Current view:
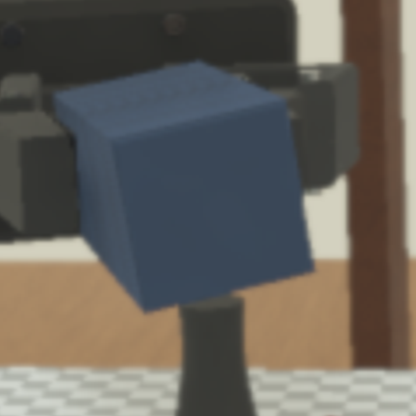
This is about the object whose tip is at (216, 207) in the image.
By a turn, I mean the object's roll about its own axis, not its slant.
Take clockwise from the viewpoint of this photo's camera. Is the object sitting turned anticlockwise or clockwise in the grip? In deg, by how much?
9 degrees anticlockwise
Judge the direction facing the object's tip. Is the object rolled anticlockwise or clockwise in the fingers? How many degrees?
9 degrees anticlockwise
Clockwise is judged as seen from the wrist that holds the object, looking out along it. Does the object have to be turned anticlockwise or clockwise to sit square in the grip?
Anticlockwise
